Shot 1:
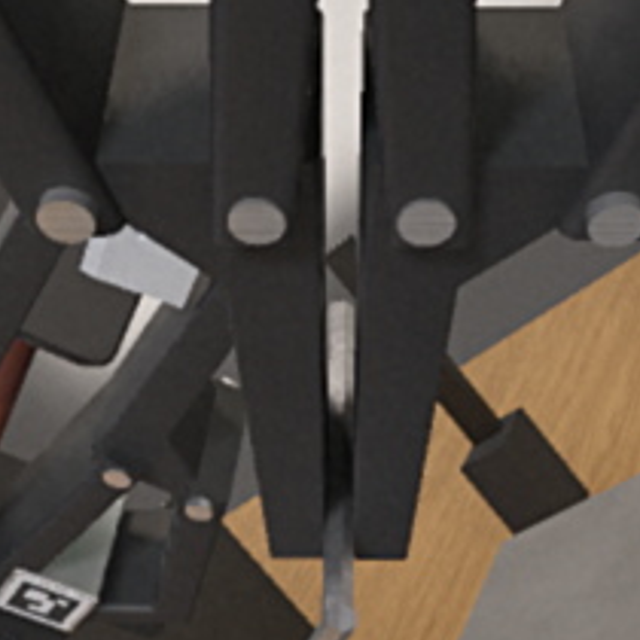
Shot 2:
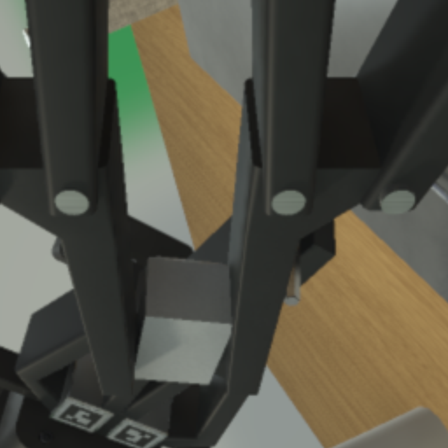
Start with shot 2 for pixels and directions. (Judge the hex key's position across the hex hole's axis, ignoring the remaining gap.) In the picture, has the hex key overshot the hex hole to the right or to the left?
It has overshot to the right.

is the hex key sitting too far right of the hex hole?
yes

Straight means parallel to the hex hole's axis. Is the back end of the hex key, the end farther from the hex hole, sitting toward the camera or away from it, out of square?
Away from it

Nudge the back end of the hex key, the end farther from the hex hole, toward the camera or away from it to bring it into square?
Toward the camera

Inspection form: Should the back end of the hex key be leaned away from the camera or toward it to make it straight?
The back end should be leaned 7° toward the camera.

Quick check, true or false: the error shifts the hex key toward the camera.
False

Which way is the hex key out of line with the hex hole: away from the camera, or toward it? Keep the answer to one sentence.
It is out of line away from the camera.

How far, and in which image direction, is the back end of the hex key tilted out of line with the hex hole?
5° to the right

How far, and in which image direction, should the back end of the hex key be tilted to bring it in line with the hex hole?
5° to the left

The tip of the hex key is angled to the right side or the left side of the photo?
It is angled to the left side.
